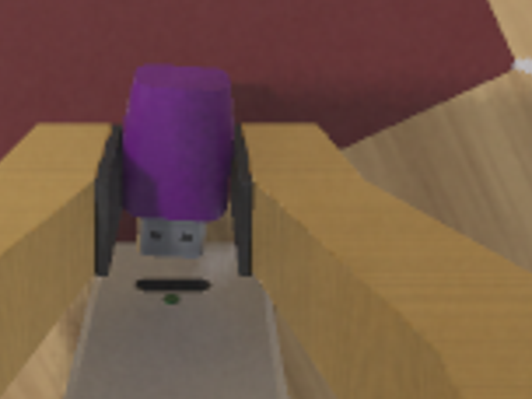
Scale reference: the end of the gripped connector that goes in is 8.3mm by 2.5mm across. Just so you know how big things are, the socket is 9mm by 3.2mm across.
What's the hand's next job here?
Tilt the gripped connector's rear end 3.5 degrees left and 15.5 degrees away from the camera, pivoting on its tip. Move the gripped connector 1 mm away from the camera. Then guide it straight in.

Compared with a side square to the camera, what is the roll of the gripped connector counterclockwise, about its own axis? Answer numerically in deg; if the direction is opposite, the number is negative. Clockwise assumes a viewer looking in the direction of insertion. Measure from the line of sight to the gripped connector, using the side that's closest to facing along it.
0.9
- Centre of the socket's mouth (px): (172, 285)
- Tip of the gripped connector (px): (170, 252)
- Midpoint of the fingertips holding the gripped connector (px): (176, 163)
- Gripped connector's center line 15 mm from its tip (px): (177, 147)
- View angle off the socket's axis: 65.5 degrees
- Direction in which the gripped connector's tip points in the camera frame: [-0.07, 0.91, 0.41]
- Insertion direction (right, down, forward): [0.00, 0.99, 0.15]
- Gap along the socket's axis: 5 mm
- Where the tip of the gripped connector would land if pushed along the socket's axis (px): (170, 287)
